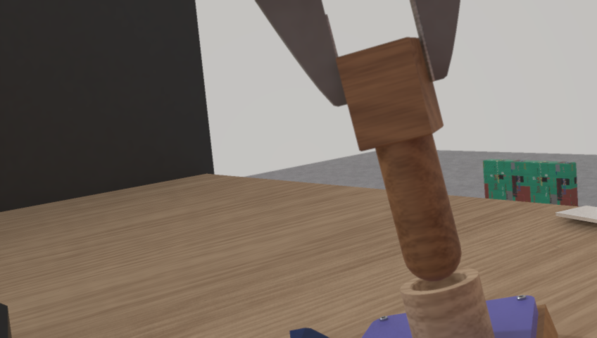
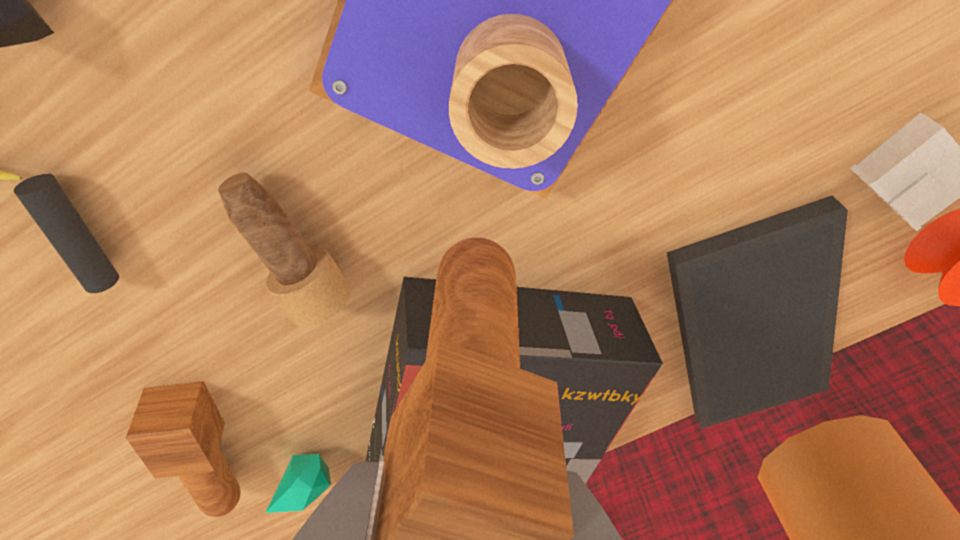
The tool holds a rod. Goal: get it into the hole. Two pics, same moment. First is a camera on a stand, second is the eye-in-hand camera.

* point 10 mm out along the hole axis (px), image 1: (432, 255)
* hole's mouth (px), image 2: (512, 110)
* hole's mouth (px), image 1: (438, 280)

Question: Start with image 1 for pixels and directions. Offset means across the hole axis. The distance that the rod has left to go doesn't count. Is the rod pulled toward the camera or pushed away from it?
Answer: pulled

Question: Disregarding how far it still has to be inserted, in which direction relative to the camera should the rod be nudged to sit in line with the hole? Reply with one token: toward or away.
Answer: away
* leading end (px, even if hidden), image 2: (477, 254)
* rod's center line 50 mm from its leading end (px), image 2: (470, 409)
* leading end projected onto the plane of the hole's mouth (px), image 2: (478, 233)
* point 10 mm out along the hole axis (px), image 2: (513, 127)
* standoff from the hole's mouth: 9.7 mm

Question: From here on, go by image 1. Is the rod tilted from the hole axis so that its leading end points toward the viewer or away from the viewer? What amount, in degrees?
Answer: 0 degrees

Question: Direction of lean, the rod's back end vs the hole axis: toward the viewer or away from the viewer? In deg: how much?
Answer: 0 degrees
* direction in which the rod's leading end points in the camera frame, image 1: [0.26, 0.96, 0.07]
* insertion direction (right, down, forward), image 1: [0.26, 0.96, 0.07]
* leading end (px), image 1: (438, 279)
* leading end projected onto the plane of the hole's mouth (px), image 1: (445, 307)
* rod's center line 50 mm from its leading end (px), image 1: (401, 131)

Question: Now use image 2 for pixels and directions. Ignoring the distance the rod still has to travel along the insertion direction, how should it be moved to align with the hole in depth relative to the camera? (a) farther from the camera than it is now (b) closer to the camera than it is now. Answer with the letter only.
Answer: b
